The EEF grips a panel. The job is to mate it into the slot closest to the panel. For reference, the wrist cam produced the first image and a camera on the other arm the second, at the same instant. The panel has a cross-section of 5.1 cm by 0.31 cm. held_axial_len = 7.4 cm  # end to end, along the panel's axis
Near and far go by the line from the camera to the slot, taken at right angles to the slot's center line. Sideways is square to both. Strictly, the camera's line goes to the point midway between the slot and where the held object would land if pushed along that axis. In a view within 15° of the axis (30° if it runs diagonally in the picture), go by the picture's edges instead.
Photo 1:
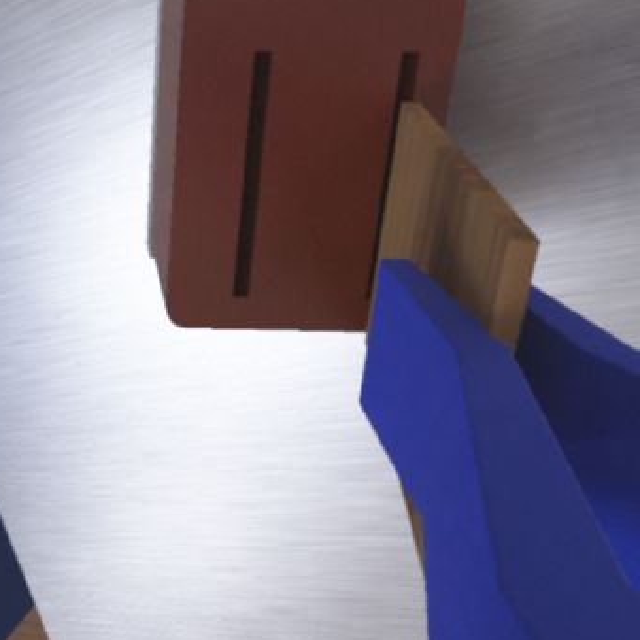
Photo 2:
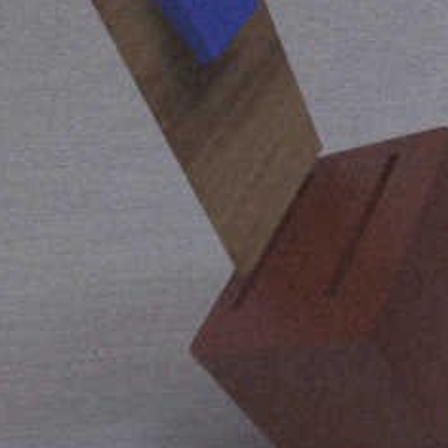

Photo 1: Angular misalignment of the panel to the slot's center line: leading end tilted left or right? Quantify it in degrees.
Right, 11.5°
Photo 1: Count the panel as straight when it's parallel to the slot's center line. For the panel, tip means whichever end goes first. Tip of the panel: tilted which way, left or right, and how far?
11.5° to the right
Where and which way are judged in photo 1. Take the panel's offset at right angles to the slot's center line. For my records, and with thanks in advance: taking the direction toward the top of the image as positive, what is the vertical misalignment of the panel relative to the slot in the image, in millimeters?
-9 mm
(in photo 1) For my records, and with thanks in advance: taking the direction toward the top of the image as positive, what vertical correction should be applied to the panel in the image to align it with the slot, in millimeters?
+9 mm
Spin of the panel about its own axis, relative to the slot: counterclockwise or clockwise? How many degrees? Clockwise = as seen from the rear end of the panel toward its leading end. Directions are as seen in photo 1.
0.0°
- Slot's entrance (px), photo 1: (391, 182)
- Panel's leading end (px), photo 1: (390, 228)
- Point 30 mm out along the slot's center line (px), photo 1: (456, 235)
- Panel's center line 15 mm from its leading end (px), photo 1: (402, 256)
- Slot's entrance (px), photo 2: (276, 235)
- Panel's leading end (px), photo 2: (284, 206)
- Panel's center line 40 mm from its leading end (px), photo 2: (224, 76)
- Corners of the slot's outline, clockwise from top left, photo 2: (307, 174), (316, 172), (240, 309), (229, 310)
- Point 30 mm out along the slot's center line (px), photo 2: (211, 145)
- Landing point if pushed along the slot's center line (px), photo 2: (288, 213)
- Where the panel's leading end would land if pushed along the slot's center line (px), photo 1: (386, 224)
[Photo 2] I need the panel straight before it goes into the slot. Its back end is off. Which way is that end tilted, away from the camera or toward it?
Toward the camera.
